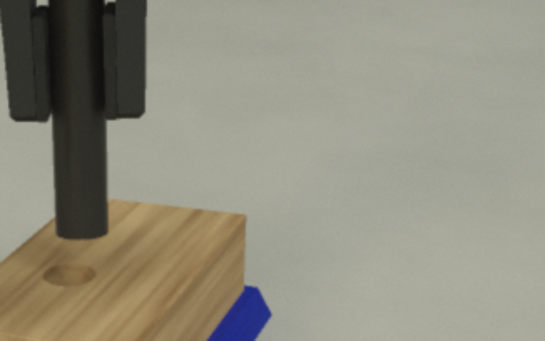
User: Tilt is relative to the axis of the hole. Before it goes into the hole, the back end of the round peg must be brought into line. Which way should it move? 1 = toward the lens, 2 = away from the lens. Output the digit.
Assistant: 1
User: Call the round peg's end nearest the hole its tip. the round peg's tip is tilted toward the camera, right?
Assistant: yes
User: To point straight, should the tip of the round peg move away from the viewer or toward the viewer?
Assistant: away
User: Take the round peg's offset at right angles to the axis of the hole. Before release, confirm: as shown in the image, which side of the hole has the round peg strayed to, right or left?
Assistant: Right
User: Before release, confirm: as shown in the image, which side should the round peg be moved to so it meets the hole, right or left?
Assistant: Left
